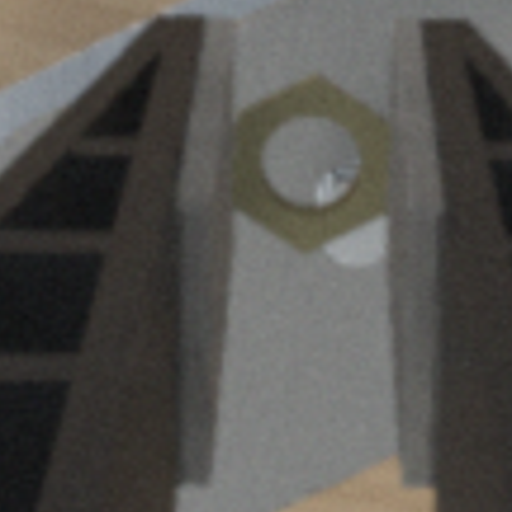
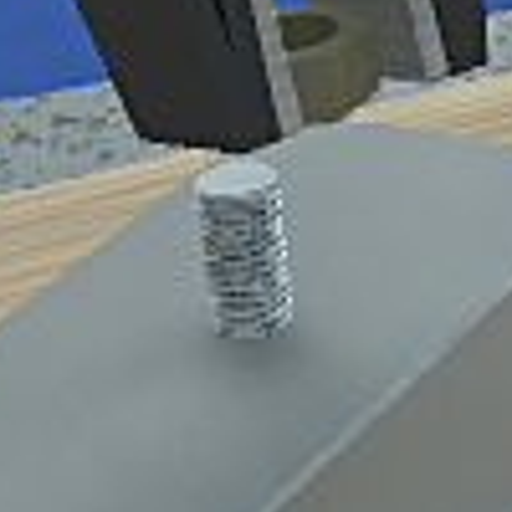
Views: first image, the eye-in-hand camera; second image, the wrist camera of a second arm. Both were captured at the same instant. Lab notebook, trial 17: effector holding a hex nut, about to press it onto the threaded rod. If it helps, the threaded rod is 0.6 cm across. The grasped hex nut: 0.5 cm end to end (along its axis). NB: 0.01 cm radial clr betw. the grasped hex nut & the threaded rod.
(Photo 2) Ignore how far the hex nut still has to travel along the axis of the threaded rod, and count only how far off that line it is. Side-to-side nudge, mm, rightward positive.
-5 mm

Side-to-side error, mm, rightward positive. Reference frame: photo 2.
5 mm
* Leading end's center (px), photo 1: (311, 156)
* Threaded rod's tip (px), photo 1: (358, 222)
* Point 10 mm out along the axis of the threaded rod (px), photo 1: (360, 246)
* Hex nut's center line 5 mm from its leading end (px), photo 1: (310, 166)
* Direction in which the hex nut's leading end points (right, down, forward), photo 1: [-0.03, -0.01, 1.00]
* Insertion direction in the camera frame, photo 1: [-0.02, -0.01, 1.00]
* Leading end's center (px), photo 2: (302, 99)
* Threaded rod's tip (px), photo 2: (235, 178)
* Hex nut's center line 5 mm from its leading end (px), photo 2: (294, 33)
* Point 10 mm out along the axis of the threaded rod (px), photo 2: (220, 48)
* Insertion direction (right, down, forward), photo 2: [0.07, 0.96, 0.29]
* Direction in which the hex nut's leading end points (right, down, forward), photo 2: [0.08, 0.95, 0.29]
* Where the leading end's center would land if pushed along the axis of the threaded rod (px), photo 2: (311, 187)
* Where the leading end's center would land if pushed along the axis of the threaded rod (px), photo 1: (312, 145)
